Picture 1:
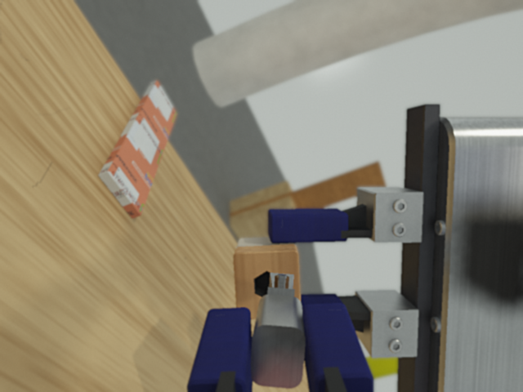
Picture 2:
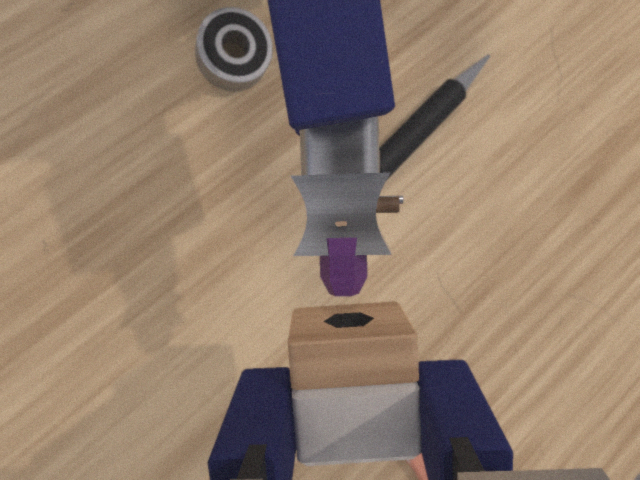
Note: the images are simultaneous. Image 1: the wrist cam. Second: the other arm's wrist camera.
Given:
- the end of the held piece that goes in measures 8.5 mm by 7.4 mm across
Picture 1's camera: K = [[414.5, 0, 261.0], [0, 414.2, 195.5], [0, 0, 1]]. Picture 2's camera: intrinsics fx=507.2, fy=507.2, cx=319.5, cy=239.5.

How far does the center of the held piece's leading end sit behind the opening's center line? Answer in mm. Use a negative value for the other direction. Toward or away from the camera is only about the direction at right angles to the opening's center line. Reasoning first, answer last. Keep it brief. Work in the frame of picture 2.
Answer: Picture 2: tip at (344, 293), opening at (348, 319)
Picture 1: tip at (280, 294), opening at (267, 285)
Let g be the gap along the axis, d the offset away from picture 2's camera, and s the offset to the right in picture 2
s ≈ -0.6 mm
In picture 2 it looks 4.7 mm out along the axis: 0.95 g + 0.31 d = 4.7
In picture 1 it looks 4.0 mm across the axis (right is positive): -1.0 d - 0.02 s = 4.0
Solving: g = 6.2 mm, d = -4.0 mm
Final answer: -4.0
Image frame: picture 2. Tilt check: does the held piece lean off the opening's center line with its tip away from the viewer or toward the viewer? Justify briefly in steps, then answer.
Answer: If it were straight, the held piece would be seen about 75° from end-on
It's seen about 77° from end-on
Its rear end leans 77 - 75 = 2° away from the viewer, so its tip points toward the viewer
Final answer: toward
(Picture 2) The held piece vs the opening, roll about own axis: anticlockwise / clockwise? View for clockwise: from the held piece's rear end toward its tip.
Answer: clockwise
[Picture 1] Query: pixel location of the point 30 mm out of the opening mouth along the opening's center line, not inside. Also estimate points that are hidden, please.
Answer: (267, 325)
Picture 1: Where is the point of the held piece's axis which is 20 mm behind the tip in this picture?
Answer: (279, 318)
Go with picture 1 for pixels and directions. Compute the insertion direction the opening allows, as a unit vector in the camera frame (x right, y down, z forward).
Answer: [0.02, -0.12, 0.99]
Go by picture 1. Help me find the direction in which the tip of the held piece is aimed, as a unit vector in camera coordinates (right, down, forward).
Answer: [0.06, -0.08, 0.99]
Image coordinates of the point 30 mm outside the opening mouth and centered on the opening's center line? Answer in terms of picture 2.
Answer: (339, 160)
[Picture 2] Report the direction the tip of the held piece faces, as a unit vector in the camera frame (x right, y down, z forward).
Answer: [0.03, 0.99, 0.12]
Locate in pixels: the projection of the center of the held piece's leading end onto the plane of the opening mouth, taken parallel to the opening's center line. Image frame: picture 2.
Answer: (346, 326)
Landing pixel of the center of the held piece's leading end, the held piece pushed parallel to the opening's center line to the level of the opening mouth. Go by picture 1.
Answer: (279, 287)
